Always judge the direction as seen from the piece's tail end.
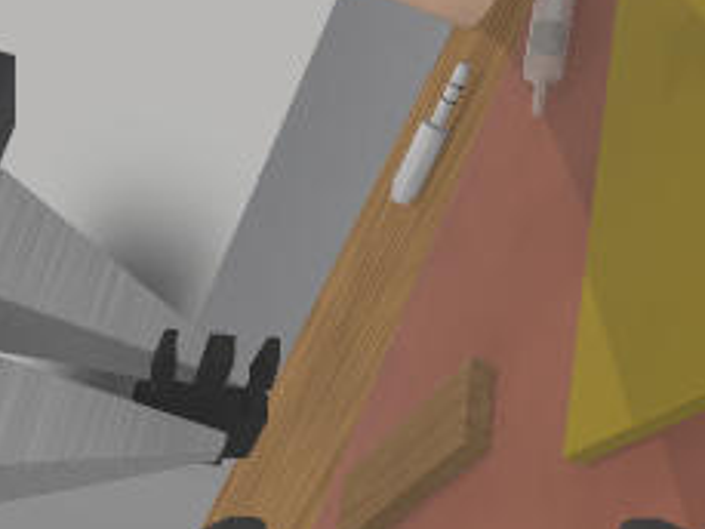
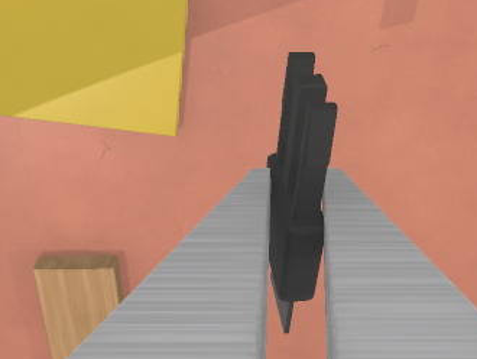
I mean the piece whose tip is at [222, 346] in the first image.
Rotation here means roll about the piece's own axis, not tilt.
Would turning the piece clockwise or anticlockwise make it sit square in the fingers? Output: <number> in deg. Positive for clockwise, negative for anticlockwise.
-12
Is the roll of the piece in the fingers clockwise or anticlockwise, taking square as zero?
Clockwise
